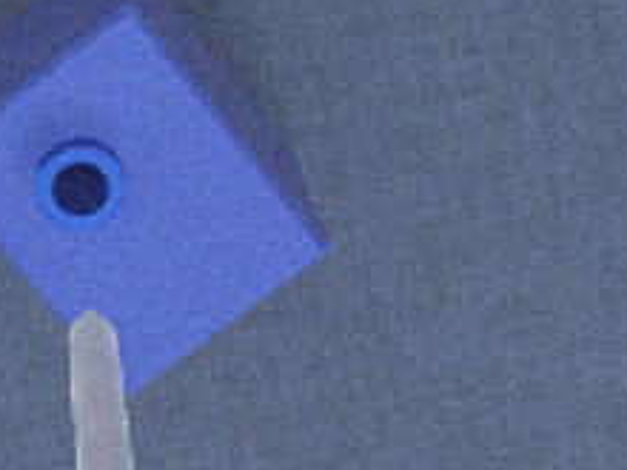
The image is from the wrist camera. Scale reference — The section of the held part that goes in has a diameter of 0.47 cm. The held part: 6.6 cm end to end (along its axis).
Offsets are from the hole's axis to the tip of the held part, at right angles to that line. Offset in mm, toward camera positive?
-1.8 mm
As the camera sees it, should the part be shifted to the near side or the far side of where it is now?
the near side
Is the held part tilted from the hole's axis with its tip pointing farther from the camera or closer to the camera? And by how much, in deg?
Farther, 2 degrees
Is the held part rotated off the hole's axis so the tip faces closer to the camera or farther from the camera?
Farther
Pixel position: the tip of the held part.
(89, 312)
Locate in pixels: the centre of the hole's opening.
(80, 189)
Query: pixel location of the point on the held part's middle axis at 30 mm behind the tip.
(101, 432)
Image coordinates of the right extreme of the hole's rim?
(109, 187)
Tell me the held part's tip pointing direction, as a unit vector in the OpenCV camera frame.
[0.00, -0.26, 0.97]
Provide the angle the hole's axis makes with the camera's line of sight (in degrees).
19 degrees
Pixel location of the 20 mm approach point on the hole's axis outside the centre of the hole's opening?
(85, 251)
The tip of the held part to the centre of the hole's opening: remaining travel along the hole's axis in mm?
32.2 mm
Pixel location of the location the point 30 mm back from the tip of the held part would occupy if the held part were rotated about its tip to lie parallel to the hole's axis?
(99, 444)
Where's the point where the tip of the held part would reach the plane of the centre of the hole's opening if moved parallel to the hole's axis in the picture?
(81, 204)
